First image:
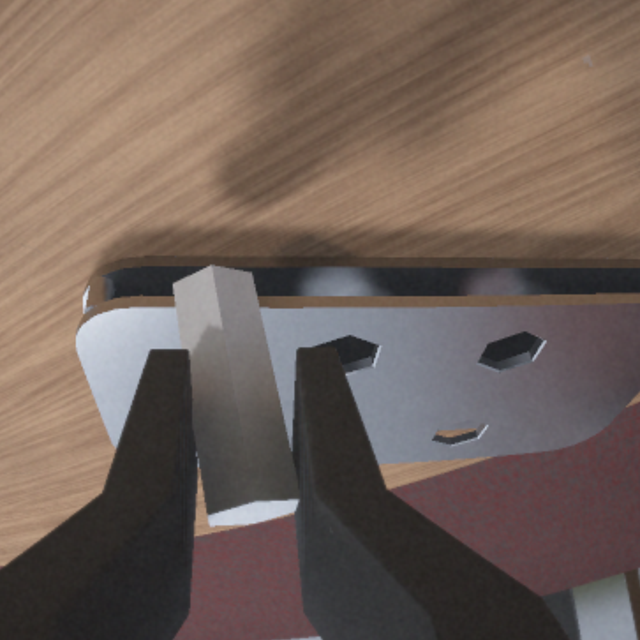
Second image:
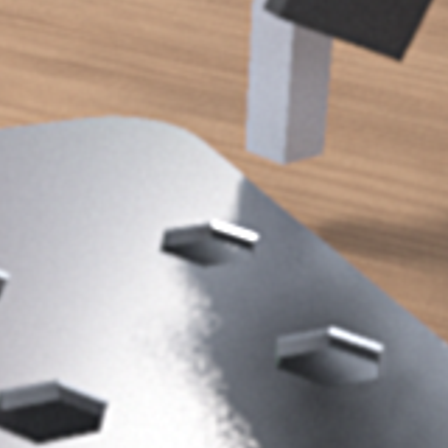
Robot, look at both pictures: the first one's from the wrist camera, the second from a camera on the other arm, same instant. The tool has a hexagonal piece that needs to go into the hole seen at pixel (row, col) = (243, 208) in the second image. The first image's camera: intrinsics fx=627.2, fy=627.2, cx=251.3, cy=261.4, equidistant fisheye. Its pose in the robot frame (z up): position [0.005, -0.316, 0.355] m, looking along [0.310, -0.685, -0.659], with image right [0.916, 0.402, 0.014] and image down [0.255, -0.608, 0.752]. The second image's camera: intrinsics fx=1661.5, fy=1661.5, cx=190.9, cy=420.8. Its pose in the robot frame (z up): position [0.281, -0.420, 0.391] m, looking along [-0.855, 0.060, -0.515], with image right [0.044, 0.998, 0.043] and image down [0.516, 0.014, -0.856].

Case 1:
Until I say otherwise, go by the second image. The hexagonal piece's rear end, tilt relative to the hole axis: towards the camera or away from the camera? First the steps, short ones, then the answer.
If it were straight, the hexagonal piece would be seen about 69° from end-on
It's seen about 57° from end-on
Its rear end leans 69 - 57 = 12° towards the camera, so its leading end points away from the camera
So: towards
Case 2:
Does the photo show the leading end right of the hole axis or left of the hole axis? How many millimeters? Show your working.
Leading end at (285,140), hole at (208,243)
Gap along the axis ≈ 3.4 mm
Pushed straight in, it lands at (283,159)
Its miss has a component of 69.4 px right
Scale that way ≈ 6.56 px/mm
Offset = 69.4 / 6.56 = 10.6 mm
So: right, 10.6 mm
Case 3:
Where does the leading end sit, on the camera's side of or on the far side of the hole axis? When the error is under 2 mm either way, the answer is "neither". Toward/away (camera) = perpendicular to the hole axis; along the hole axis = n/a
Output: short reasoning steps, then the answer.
The second image: leading end at (285,140), hole at (208,243)
The first image: leading end at (213,290), hole at (343,357)
Let g be the gap along the axis, d the offset away from the second image's camera, and s the offset to the right in the second image
s ≈ 10.6 mm
In the second image it looks 17.1 mm out along the axis: 0.91 g + 0.42 d - 0.01 s = 17.1
In the first image it looks -19.1 mm across the axis (right is positive): -0.77 d + 0.64 s = -19.1
Solving: g = 3.4 mm, d = 33.6 mm
So: far side
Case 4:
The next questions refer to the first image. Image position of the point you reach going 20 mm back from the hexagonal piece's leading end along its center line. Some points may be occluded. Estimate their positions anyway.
(234,407)
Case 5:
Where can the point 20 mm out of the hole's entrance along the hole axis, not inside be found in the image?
(354,450)
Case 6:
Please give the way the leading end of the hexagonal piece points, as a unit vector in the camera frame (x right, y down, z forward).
[-0.18, -0.81, 0.56]
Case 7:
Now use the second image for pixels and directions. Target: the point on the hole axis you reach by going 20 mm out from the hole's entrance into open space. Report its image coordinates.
(215,111)
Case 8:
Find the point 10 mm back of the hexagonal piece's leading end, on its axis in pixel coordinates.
(288,85)
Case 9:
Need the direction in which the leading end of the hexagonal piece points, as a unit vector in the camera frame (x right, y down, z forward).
[-0.02, 0.74, 0.67]
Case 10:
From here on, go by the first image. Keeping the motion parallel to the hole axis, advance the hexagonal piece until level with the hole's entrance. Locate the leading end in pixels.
(213,274)
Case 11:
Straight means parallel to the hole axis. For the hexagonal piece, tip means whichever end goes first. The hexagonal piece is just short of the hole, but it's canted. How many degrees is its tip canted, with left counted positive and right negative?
+9°
